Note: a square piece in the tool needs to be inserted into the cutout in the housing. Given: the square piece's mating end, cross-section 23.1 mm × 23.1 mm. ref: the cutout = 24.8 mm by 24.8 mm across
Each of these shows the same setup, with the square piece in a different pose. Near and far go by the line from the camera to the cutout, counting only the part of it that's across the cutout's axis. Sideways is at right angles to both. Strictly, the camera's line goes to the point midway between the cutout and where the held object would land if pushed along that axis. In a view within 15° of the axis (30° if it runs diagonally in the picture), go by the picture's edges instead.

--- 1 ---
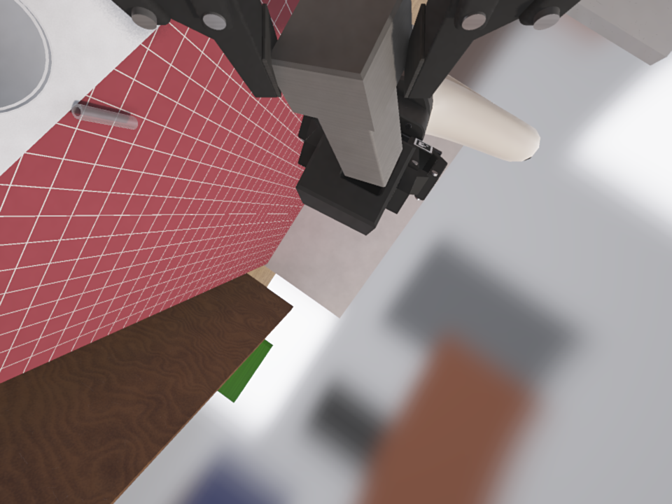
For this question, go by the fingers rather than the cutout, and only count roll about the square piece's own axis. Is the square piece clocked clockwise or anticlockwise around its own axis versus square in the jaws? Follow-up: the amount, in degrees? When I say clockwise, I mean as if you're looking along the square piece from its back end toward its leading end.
clockwise, 25 degrees
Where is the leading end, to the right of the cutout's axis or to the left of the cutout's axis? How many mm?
right, 1.0 mm
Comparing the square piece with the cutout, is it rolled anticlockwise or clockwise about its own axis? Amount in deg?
anticlockwise, 3 degrees
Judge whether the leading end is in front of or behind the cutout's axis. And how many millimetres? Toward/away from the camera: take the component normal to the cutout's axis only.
in front, 1.7 mm
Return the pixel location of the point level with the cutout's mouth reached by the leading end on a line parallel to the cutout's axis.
(370, 170)
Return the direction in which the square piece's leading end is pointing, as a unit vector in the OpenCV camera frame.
[0.26, 0.26, 0.93]
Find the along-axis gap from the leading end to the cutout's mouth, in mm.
12.2 mm

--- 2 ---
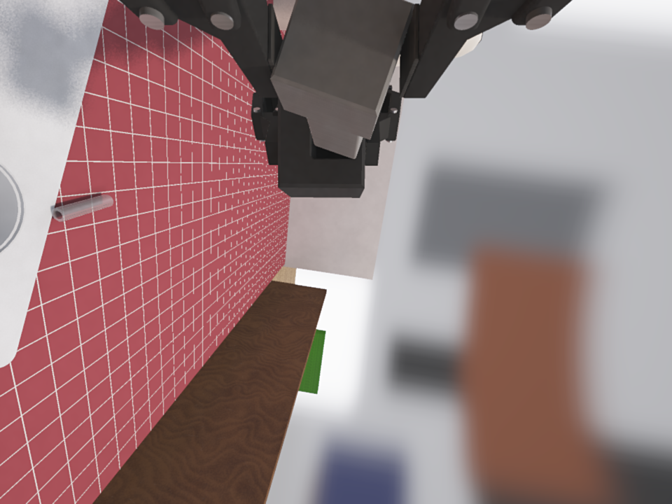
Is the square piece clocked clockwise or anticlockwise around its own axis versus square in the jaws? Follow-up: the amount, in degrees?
clockwise, 19 degrees
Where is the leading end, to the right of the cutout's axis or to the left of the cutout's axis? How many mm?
right, 4.8 mm
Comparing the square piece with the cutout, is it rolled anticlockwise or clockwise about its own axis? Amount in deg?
clockwise, 19 degrees
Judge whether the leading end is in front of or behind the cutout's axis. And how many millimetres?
in front, 1.8 mm
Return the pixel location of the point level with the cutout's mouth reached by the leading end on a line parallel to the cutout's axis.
(341, 138)
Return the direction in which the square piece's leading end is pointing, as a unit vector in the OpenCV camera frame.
[0.02, -0.05, 1.00]
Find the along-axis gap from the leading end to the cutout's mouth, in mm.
11.5 mm

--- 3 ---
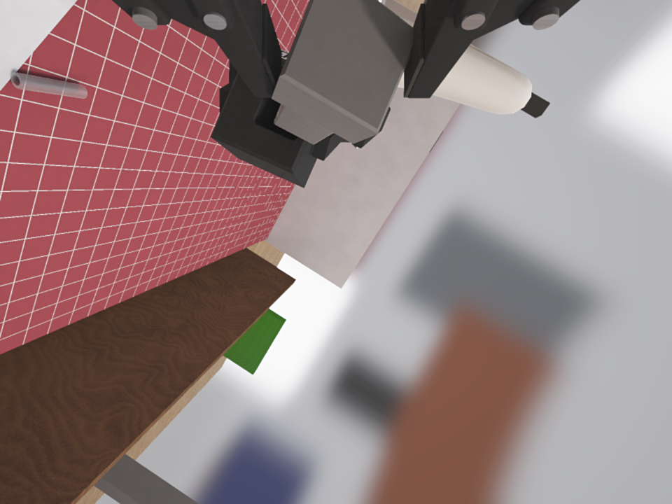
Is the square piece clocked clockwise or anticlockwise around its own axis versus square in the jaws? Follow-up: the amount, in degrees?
clockwise, 24 degrees
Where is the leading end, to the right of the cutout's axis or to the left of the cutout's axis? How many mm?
right, 8.5 mm
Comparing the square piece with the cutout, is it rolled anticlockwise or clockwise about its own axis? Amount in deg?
anticlockwise, 1 degree
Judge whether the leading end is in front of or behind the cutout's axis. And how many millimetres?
in front, 8.4 mm
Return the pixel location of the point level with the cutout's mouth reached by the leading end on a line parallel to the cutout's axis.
(304, 118)
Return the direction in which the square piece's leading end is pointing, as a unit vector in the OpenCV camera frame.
[-0.30, -0.19, 0.93]
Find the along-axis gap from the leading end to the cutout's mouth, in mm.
6.2 mm

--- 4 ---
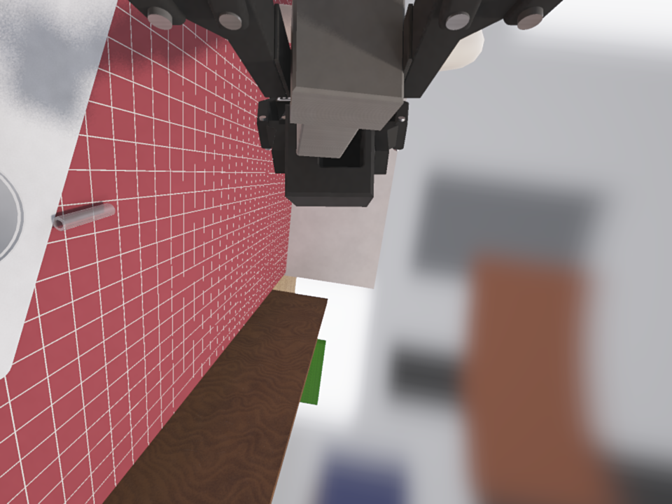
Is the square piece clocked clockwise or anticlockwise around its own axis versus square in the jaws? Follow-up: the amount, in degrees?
0 degrees
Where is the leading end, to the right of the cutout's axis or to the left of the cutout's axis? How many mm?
left, 11.7 mm
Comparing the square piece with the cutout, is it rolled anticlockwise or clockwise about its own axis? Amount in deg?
0 degrees
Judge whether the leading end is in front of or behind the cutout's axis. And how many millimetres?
behind, 2.8 mm
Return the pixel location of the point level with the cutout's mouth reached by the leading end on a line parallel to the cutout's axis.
(320, 141)
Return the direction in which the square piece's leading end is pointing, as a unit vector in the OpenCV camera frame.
[-0.18, -0.01, 0.98]
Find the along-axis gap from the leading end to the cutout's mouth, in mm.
8.9 mm

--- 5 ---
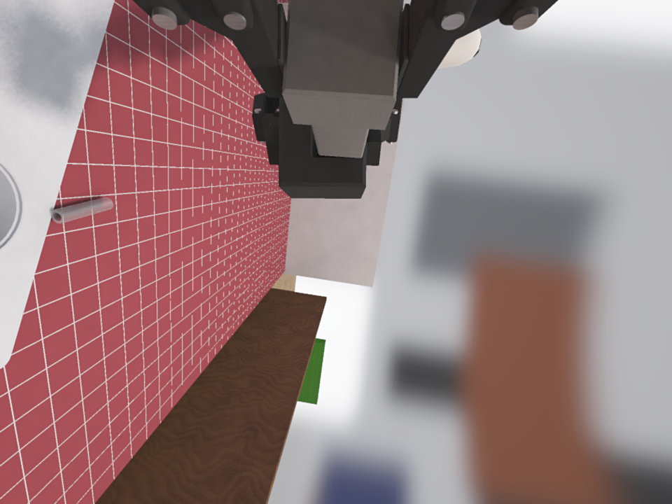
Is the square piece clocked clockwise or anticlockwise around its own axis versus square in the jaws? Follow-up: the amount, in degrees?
clockwise, 4 degrees
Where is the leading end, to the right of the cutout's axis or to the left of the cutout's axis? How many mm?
right, 4.1 mm
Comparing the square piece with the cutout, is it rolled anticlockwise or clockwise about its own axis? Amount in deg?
clockwise, 4 degrees
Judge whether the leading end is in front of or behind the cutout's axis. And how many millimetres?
in front, 4.3 mm
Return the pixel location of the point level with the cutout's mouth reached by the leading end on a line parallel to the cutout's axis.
(341, 142)
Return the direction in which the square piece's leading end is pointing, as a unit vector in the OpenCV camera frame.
[0.01, -0.02, 1.00]
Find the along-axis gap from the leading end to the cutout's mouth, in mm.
11.1 mm

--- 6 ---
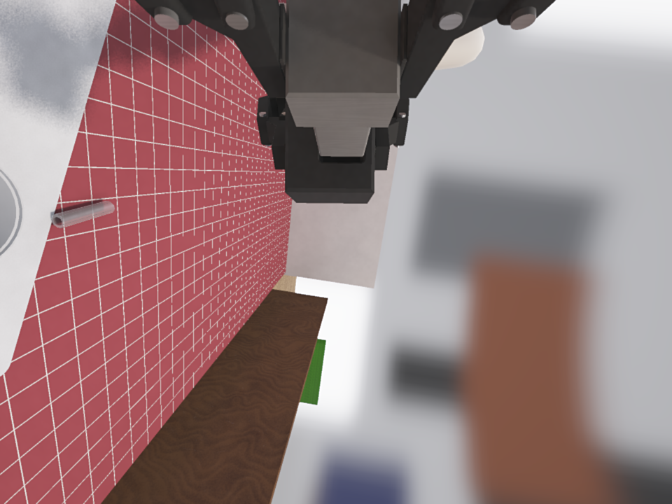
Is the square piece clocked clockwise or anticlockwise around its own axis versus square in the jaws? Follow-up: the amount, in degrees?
0 degrees
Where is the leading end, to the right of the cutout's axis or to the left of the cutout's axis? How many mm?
0.0 mm
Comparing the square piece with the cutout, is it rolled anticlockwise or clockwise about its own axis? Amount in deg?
0 degrees
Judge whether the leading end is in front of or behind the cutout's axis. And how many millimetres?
0.0 mm
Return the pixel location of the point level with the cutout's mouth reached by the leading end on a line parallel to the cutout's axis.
(341, 139)
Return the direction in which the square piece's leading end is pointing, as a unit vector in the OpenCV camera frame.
[0.02, -0.02, 1.00]
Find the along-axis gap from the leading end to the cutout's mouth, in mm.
6.9 mm

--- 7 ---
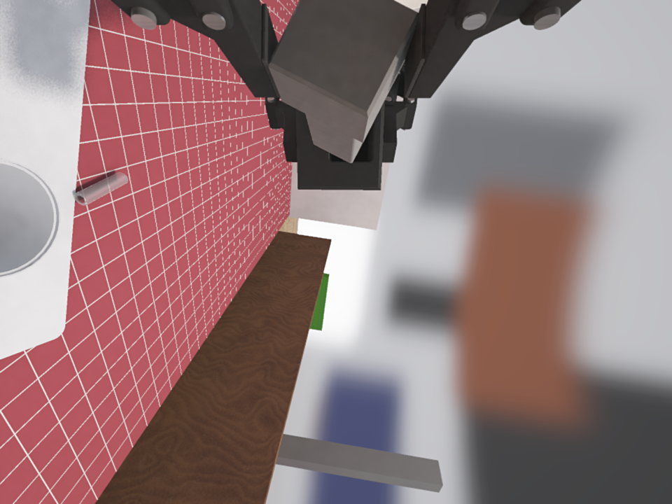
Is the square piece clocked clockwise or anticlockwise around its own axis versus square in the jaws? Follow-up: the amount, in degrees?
clockwise, 27 degrees
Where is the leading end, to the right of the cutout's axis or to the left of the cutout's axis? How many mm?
left, 5.1 mm
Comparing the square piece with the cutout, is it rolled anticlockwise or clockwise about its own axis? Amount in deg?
clockwise, 27 degrees
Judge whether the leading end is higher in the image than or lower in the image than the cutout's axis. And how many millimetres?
higher, 0.4 mm
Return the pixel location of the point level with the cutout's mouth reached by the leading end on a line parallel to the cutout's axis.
(342, 138)
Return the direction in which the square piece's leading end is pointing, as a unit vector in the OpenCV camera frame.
[0.02, -0.02, 1.00]
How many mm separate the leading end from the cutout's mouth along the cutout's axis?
Hard to tell when looking along the axis: roughly 8 to 28 mm. A look from the side would help.

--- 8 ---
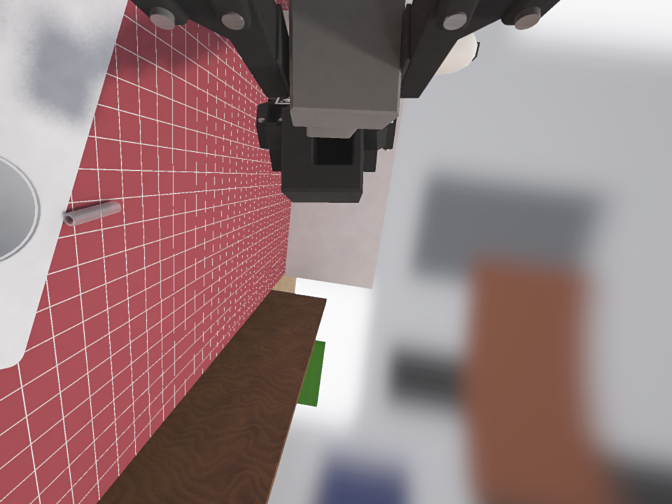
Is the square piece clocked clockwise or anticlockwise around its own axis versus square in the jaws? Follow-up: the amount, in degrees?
clockwise, 1 degree
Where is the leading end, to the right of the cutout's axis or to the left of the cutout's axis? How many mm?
left, 1.1 mm
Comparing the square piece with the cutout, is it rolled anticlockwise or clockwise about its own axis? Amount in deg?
0 degrees
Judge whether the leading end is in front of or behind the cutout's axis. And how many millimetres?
behind, 7.0 mm
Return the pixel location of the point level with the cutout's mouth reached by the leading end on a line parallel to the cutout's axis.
(330, 132)
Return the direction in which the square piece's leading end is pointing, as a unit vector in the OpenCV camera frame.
[-0.09, -0.20, 0.97]
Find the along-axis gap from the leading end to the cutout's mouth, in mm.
24.3 mm
